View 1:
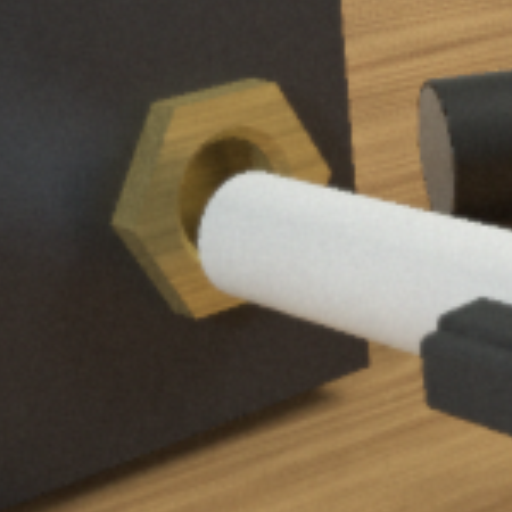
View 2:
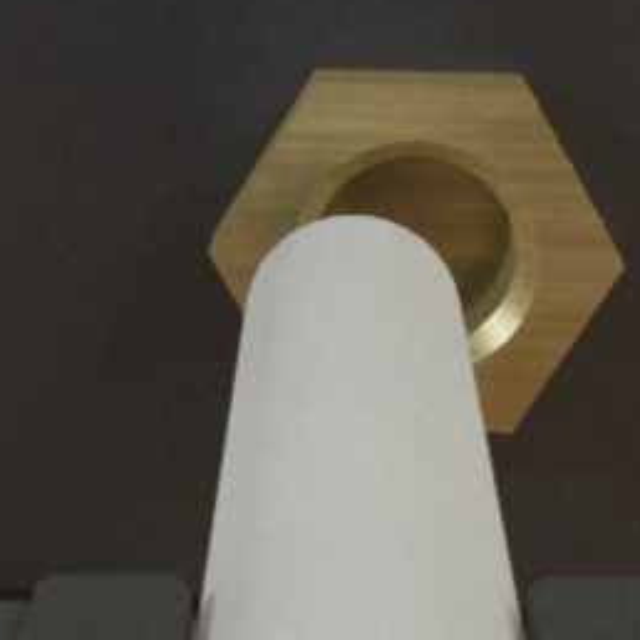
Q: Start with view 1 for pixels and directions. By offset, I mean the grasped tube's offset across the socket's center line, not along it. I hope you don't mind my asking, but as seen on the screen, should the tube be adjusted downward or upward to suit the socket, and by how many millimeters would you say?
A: Upward, 4.5 mm
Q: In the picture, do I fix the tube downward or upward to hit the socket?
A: Fix it upward in the picture.
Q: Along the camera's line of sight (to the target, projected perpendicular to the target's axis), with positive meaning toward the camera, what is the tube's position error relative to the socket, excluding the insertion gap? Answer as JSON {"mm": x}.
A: {"mm": 4.2}
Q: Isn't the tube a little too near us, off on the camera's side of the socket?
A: Yes
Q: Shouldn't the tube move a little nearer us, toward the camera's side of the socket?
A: No
